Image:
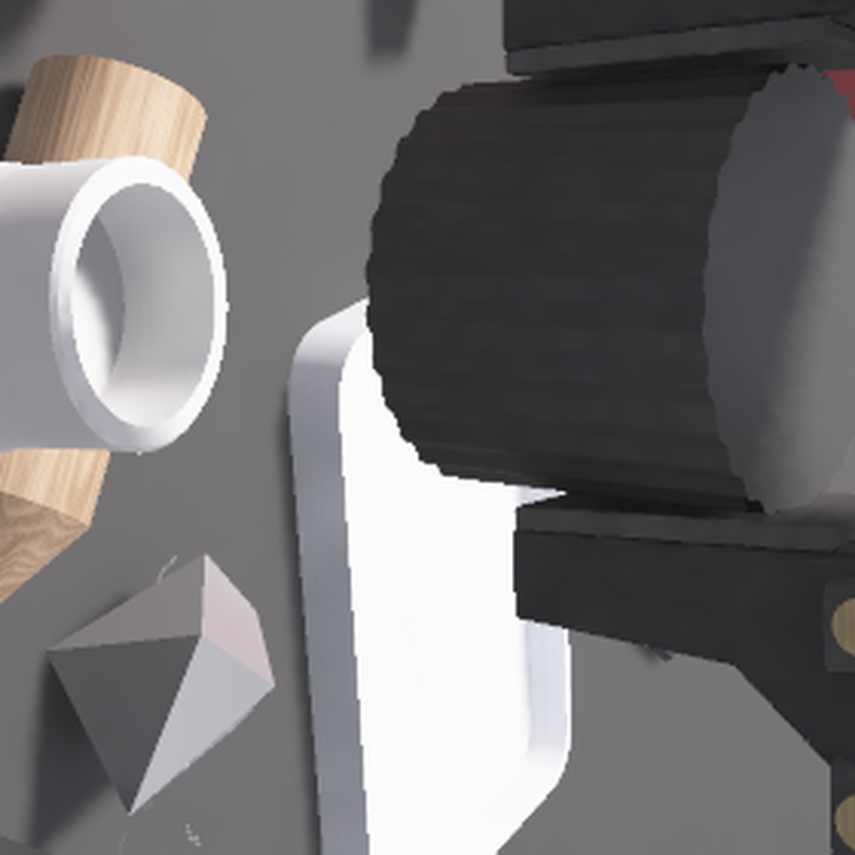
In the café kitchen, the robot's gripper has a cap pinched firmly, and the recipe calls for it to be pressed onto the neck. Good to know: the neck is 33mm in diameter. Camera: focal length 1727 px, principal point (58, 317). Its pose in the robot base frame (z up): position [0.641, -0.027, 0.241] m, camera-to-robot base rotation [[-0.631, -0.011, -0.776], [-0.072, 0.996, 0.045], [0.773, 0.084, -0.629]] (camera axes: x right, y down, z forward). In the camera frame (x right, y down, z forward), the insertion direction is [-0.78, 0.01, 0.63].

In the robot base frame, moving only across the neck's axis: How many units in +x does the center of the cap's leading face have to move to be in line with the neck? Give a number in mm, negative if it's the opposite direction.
0
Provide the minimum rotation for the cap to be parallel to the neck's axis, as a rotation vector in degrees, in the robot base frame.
[3, -5, 0]
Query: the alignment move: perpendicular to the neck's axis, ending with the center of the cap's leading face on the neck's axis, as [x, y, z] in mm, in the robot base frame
[-0.1, 1.6, 0.1]
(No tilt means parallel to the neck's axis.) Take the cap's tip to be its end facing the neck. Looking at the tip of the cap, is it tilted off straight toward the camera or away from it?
Away
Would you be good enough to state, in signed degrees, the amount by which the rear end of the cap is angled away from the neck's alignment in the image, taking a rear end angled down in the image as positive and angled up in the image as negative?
+2.6°
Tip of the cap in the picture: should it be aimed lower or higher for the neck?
lower
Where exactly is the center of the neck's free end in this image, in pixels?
(147, 304)
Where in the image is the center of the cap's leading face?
(477, 282)
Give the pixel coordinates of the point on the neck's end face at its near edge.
(58, 306)
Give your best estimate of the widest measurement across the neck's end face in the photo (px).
284 px
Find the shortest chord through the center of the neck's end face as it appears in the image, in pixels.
167 px
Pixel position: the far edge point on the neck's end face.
(226, 302)
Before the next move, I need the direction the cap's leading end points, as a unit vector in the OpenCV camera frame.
[-0.72, -0.04, 0.70]
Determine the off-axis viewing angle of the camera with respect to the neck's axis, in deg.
53.9°
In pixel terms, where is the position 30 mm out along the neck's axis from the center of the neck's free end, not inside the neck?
(390, 300)
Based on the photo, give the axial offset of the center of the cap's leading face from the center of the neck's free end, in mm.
39 mm
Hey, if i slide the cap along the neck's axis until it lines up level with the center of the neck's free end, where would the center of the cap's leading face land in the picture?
(147, 290)
